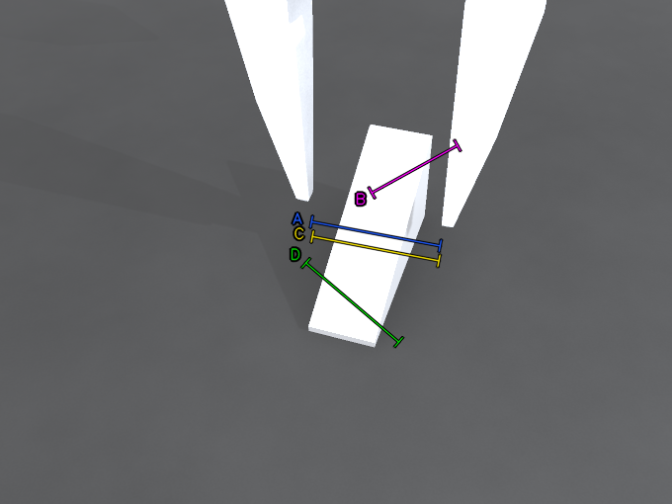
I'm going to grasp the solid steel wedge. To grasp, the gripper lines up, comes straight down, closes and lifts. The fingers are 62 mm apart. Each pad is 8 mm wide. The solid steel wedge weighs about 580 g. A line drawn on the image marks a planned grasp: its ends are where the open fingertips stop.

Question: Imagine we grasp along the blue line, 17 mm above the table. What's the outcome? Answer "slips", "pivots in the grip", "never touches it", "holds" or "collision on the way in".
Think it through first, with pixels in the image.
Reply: Open fingertips: (311, 221) and (440, 245)
Way in: clear.
The fingers overlap it by 15 mm from their tips.
Width at the pads: 30 mm
Once gripped, the pads press on it head-on.
Weight: about 580 g
Center of mass: (380, 224), 8 mm horizontally from the middle of where it's gripped
The pads can hold that.
Answer: holds
